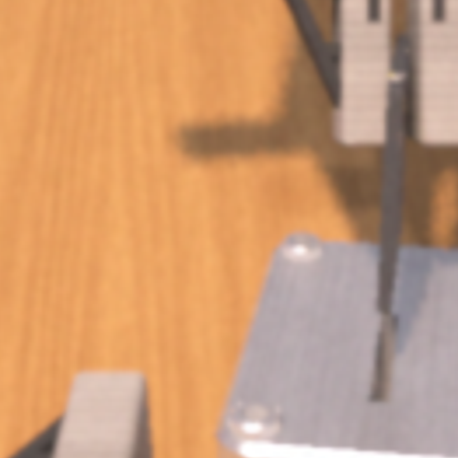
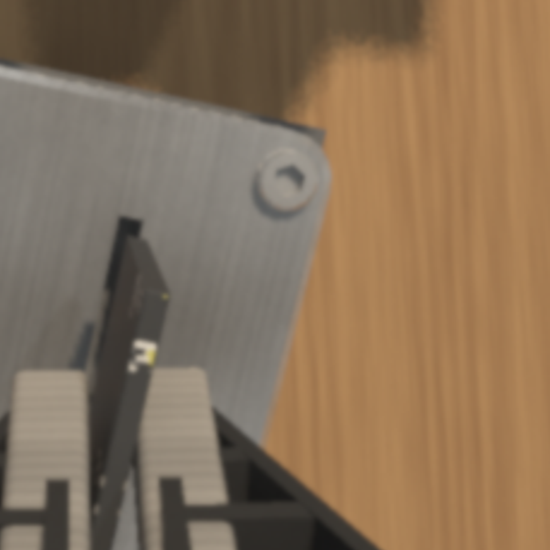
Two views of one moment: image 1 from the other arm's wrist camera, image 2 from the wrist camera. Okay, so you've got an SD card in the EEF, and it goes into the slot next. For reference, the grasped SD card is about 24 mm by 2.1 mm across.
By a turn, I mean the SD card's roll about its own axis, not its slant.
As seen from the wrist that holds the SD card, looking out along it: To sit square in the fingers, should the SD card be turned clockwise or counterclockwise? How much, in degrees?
13° counterclockwise
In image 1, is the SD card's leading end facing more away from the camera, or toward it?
away
